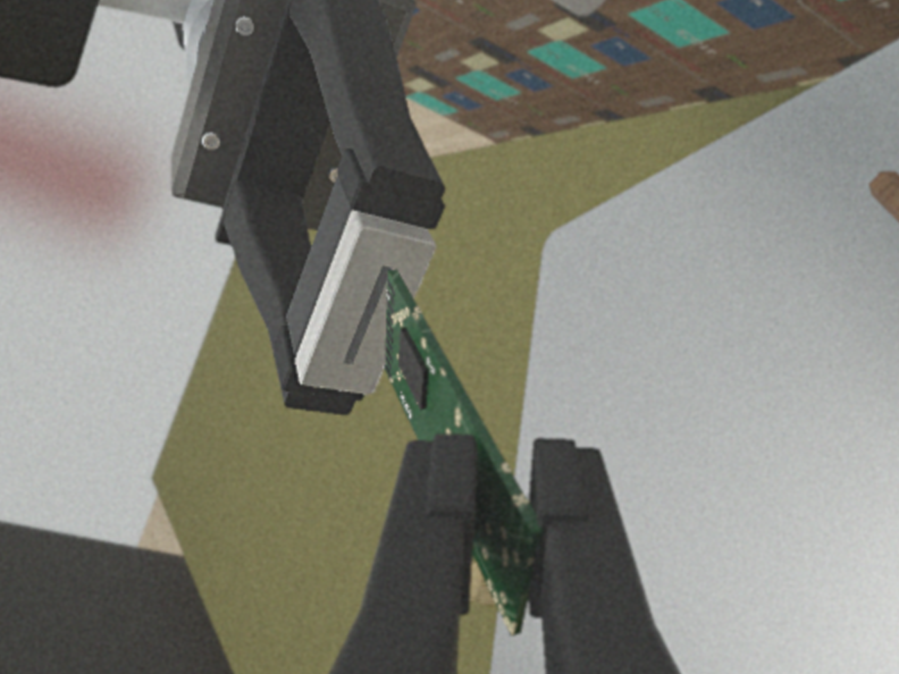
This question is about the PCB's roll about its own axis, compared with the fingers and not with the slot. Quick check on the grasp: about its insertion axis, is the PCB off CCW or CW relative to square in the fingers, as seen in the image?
CW
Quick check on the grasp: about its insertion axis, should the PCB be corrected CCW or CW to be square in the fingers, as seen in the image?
CCW
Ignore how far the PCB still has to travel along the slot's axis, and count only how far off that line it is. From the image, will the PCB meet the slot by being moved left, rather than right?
Yes
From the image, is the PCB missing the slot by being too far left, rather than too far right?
No
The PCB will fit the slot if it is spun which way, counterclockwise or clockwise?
clockwise
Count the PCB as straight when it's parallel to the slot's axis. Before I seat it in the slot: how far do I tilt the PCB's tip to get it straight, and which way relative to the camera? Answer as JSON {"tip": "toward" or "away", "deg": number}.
{"tip": "away", "deg": 5.8}
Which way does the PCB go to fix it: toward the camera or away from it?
Away from the camera, 4.9 mm.
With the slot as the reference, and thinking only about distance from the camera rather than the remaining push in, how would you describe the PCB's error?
Closer to the camera than the target
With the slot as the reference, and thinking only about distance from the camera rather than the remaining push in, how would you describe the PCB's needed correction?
Further from the camera
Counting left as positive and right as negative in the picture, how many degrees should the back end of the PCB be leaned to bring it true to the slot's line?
4.3°
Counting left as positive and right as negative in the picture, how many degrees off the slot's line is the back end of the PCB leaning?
-4.3°
